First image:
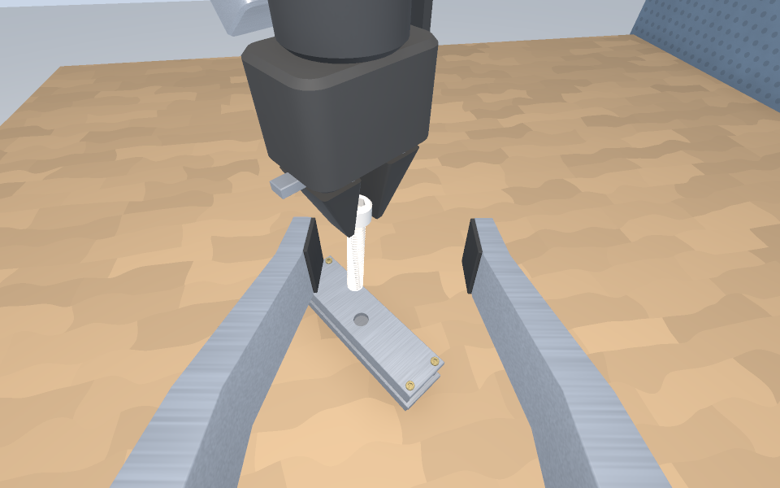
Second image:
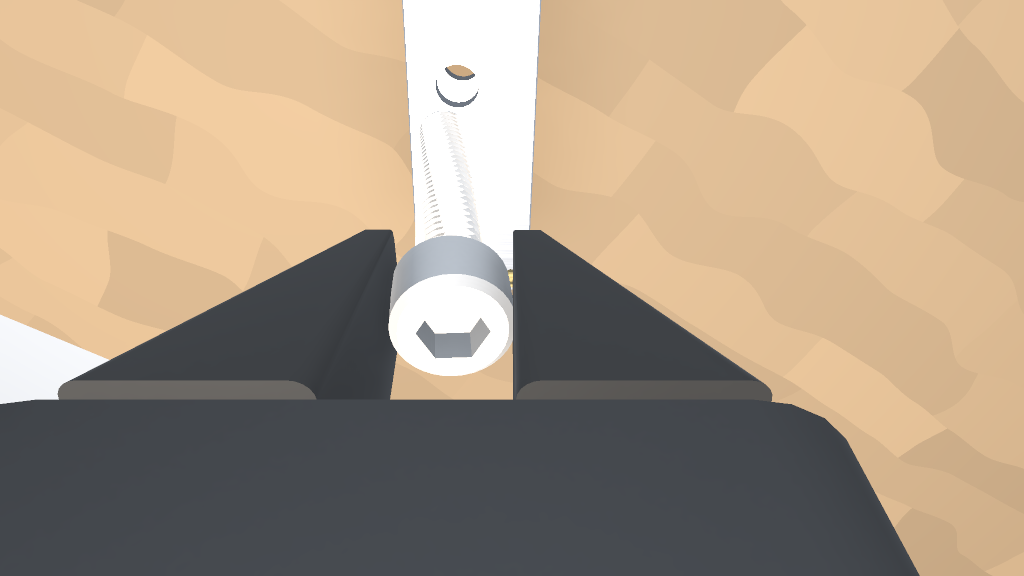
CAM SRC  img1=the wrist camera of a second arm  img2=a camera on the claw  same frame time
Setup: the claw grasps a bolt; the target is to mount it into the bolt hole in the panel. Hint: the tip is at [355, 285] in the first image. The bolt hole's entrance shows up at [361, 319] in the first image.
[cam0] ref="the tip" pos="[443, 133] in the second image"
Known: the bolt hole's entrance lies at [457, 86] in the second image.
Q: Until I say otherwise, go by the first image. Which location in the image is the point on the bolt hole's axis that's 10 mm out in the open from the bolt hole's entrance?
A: [360, 313]

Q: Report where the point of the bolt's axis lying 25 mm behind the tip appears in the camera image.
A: [355, 262]

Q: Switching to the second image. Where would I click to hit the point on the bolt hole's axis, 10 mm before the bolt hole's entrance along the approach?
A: [455, 98]

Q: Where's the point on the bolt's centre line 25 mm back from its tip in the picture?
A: [446, 178]

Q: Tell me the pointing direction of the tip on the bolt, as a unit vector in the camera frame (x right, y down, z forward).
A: [-0.10, -0.56, 0.83]

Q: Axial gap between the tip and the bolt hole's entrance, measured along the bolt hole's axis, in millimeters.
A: 45 mm

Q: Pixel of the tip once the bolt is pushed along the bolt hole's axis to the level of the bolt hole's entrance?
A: [455, 73]

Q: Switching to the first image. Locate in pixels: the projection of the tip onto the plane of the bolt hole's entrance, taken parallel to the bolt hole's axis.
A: [357, 316]

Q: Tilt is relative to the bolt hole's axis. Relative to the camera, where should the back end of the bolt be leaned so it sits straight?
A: Toward the camera

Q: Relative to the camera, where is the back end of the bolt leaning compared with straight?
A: Away from the camera

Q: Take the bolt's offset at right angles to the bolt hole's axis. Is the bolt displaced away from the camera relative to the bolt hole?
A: Yes

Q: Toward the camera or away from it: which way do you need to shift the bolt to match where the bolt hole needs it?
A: Toward

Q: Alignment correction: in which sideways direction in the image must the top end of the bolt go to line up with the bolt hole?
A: Left

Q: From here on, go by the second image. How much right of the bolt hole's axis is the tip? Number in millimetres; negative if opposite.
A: -1

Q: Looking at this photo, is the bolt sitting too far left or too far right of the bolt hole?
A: It's sitting too far left.
